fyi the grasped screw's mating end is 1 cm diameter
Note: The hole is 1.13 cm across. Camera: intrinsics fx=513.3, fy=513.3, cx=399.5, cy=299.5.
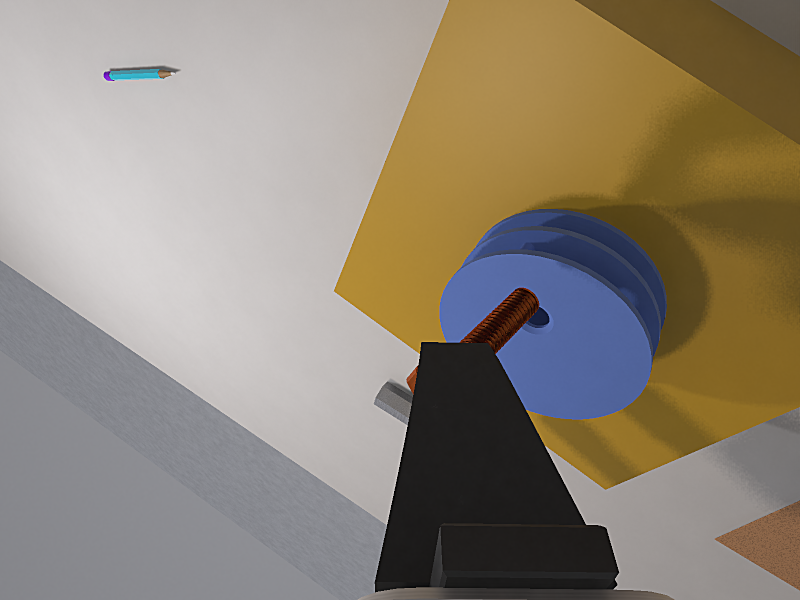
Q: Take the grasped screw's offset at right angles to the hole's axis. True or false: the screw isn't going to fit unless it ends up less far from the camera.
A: False
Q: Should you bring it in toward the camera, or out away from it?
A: Out away from it
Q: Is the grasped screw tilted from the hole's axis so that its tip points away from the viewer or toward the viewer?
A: toward
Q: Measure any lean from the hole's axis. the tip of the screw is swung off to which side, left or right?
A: right
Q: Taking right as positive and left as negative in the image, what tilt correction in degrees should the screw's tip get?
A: -11°
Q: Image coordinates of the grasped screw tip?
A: (526, 299)
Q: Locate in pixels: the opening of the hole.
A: (533, 319)
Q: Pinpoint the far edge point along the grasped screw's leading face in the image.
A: (521, 309)
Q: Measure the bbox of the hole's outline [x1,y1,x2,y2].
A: [519, 307, 548, 330]
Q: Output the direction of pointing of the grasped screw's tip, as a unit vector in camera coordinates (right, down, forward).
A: [0.66, -0.52, 0.54]
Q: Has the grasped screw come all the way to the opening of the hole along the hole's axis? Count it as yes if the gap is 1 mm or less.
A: no
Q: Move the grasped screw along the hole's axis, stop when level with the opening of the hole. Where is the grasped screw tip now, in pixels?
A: (545, 265)
